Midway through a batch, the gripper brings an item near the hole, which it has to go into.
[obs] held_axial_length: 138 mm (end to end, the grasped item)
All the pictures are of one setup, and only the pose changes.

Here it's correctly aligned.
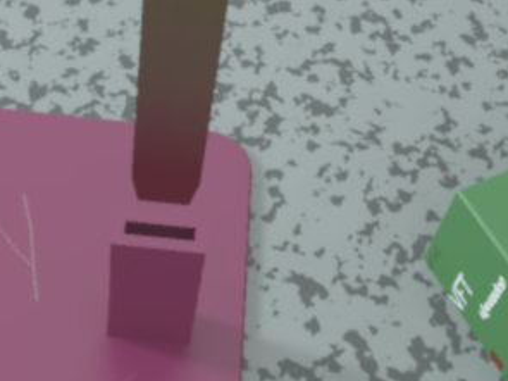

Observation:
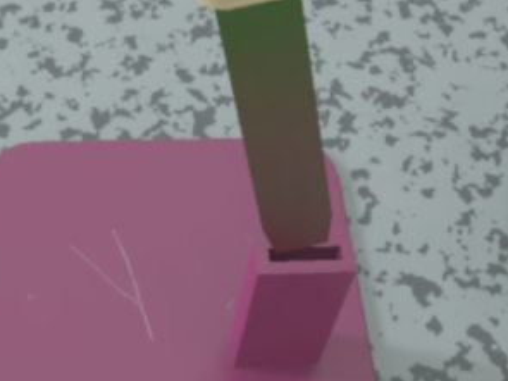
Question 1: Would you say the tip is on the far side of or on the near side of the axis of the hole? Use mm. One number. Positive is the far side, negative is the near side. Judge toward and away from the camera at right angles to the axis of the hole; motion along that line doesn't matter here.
-1.9
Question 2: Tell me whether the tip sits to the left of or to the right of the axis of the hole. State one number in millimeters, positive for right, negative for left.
-1.1
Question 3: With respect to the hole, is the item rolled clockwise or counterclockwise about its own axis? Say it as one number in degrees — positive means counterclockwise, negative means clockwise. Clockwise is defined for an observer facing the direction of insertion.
3
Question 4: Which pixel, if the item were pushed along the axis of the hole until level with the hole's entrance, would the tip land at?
(296, 260)

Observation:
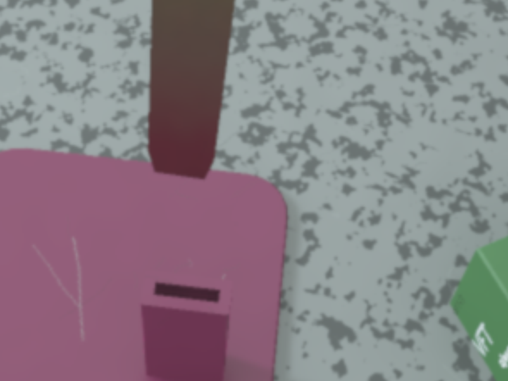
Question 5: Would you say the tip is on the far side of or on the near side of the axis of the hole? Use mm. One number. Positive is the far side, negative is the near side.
8.9
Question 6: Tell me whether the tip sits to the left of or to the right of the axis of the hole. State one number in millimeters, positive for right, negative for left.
-1.5
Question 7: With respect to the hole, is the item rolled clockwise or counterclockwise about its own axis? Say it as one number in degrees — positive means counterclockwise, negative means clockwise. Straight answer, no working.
-1
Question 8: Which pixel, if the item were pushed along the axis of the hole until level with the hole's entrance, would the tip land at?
(179, 253)

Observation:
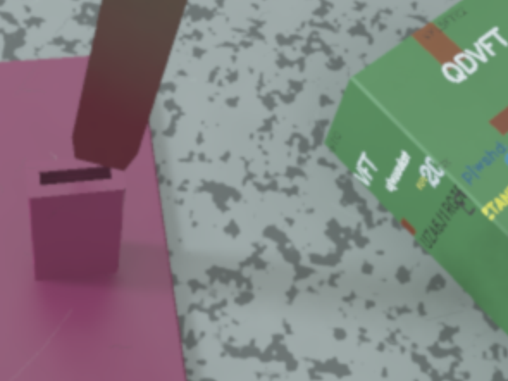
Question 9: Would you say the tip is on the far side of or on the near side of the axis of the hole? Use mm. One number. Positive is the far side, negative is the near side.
-0.5
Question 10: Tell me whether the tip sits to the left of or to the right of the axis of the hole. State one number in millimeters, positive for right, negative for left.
4.5
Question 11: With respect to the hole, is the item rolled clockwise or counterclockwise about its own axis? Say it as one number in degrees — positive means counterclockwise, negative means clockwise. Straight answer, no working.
-19
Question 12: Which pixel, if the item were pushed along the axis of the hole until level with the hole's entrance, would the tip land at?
(99, 178)

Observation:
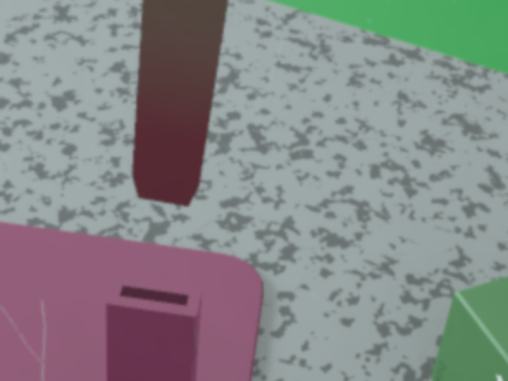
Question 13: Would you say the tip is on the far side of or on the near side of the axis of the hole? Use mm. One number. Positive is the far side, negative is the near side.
-2.1
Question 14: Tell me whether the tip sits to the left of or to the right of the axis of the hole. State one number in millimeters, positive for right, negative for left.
1.2
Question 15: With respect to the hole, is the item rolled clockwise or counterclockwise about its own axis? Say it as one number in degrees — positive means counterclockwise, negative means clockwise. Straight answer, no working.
1
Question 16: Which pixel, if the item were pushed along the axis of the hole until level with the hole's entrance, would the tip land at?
(159, 303)

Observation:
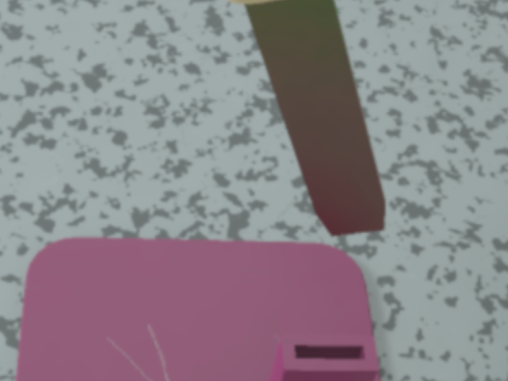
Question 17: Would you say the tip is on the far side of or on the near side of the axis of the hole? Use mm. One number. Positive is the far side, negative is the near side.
6.7
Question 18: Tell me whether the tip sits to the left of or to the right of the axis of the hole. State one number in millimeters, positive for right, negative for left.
-2.0
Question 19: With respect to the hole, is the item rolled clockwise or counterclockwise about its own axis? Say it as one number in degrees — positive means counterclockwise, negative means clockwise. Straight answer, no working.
-4
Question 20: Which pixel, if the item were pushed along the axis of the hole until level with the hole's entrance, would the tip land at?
(329, 320)
